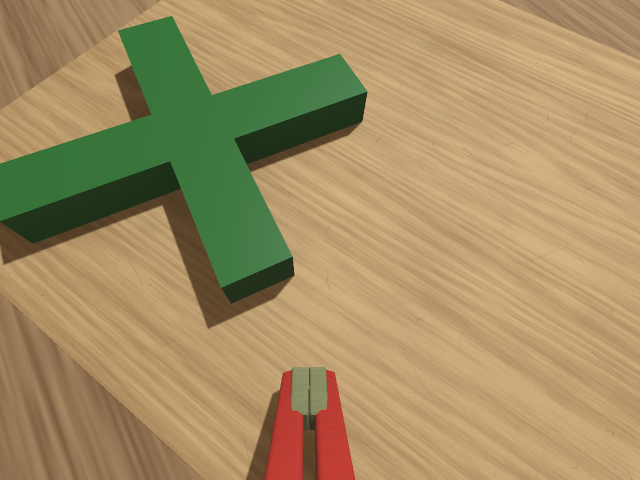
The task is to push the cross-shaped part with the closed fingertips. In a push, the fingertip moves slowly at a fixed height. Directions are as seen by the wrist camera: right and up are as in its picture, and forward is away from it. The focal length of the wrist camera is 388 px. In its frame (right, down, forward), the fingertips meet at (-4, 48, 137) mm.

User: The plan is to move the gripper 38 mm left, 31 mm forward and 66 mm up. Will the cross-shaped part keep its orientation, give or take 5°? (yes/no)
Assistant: yes

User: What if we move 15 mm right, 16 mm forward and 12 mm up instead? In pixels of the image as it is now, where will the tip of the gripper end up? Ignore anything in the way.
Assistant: (348, 329)

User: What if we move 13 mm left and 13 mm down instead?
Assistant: (273, 410)
